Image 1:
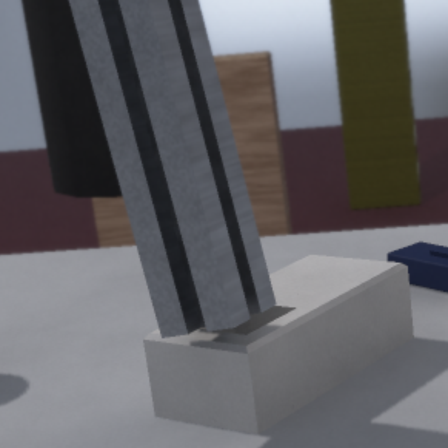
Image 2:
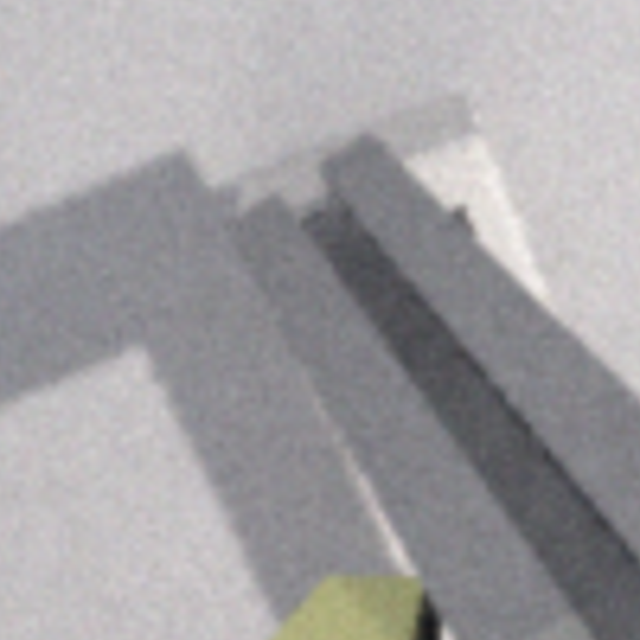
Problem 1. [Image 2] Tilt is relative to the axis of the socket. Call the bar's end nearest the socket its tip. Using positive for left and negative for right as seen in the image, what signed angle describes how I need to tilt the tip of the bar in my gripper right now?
-11°
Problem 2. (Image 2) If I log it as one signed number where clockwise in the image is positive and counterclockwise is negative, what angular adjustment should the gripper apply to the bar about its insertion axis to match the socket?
9°
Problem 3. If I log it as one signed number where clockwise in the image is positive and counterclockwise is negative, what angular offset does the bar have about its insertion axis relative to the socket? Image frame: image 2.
-9°
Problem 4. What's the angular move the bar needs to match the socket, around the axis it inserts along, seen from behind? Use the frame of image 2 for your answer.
9 degrees clockwise
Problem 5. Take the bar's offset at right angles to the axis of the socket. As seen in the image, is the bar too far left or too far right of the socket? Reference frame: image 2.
Too far left
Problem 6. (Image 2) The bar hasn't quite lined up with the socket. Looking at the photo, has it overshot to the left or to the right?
It has overshot to the left.
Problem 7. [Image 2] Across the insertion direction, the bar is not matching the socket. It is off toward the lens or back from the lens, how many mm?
Toward the lens, 11.3 mm.
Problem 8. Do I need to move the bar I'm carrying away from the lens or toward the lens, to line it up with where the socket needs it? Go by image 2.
I need to move it away from the lens.
